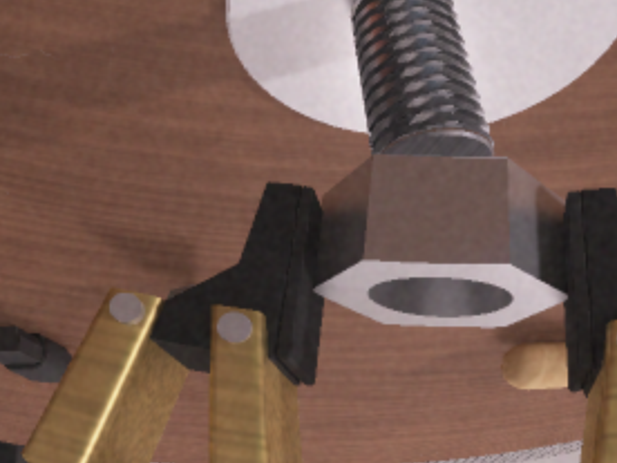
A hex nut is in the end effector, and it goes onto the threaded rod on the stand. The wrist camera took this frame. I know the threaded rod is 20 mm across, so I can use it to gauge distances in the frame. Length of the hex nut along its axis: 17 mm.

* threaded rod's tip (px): [435, 166]
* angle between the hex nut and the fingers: 0°
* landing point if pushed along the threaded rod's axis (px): [435, 167]
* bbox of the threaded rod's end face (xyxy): [378, 135, 491, 194]
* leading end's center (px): [443, 200]
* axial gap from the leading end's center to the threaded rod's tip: 6.5 mm
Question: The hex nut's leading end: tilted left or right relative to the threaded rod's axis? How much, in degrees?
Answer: 13° right
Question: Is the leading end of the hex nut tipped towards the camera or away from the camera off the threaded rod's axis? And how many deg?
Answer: 4° towards
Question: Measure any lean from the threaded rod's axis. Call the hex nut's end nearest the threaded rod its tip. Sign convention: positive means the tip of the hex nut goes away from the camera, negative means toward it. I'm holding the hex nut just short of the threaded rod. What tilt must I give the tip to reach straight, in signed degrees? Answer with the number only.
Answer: 4
